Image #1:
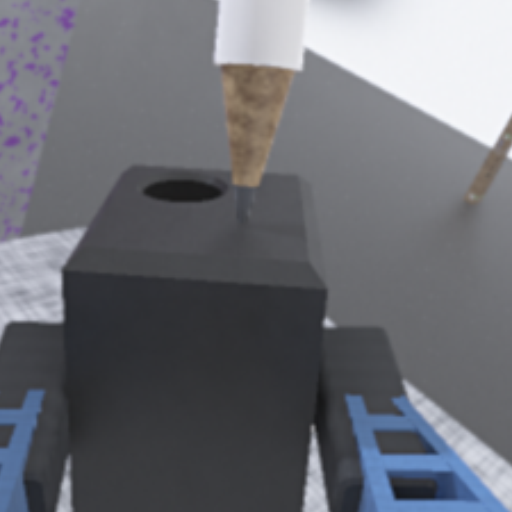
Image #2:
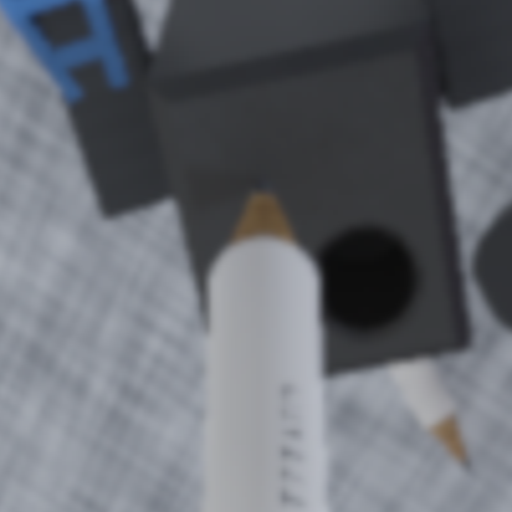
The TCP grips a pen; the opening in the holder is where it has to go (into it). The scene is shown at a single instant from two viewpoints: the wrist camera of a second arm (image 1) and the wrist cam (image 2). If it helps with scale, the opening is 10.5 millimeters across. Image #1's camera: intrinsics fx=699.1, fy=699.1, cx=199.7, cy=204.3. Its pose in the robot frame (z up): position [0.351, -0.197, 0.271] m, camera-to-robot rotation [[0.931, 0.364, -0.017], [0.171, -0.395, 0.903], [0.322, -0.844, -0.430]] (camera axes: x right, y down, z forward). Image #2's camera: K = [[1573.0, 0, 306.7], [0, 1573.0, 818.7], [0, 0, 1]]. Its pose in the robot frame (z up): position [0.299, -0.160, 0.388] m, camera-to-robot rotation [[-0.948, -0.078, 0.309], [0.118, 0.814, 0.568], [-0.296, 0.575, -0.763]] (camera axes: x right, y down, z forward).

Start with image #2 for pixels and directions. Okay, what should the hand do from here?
Swing the pen's tail end 14.0° closer to the camera, pivoting on its leading end. Shift the pen 10 mm right and 11 mm farther from the camera. Then slide it straight in.
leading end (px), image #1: (241, 222)
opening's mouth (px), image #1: (182, 186)
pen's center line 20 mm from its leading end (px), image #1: (259, 46)
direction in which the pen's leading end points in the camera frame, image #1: [-0.09, 0.99, 0.13]
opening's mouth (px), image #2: (366, 284)
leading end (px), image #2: (263, 183)
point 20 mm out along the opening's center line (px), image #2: (375, 358)
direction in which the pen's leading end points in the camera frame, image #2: [-0.02, -0.78, 0.62]
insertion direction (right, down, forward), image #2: [-0.01, -0.61, 0.79]
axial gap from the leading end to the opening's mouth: 0 mm
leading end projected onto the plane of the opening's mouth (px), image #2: (263, 182)
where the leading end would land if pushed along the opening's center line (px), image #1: (241, 224)
